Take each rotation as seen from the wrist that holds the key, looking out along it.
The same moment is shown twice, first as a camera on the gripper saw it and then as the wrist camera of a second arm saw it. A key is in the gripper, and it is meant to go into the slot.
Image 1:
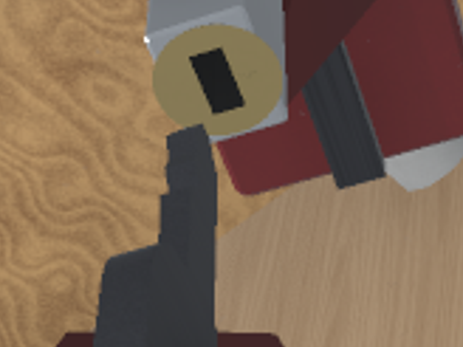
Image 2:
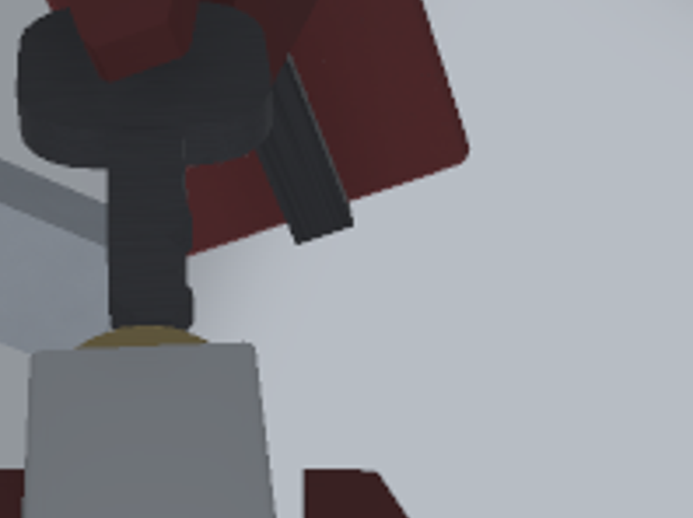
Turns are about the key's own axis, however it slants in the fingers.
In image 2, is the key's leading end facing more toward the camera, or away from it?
toward

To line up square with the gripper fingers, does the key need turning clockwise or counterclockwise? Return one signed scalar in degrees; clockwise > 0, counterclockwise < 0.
20

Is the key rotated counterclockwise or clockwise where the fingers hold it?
counterclockwise
